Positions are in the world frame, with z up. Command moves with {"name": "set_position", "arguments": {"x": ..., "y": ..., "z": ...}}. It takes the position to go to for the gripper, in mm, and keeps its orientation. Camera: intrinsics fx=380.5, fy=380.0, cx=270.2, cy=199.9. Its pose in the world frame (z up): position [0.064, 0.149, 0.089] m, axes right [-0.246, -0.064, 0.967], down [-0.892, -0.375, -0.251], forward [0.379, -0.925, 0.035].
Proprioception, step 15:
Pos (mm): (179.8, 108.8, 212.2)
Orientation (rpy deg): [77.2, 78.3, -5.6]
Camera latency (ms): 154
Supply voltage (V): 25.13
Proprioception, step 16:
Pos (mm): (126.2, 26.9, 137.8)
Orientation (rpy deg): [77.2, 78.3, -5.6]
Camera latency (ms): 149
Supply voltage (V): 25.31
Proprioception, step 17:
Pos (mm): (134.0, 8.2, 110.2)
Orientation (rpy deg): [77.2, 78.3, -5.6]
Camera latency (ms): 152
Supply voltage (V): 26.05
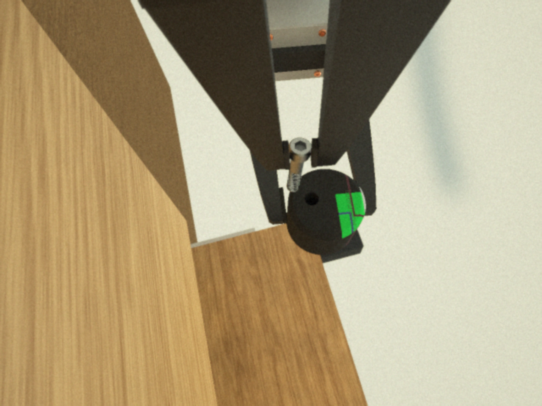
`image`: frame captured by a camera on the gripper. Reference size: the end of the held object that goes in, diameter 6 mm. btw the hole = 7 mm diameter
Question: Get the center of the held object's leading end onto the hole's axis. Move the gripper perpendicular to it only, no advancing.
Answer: {"name": "set_position", "arguments": {"x": 128.2, "y": 7.8, "z": 118.5}}
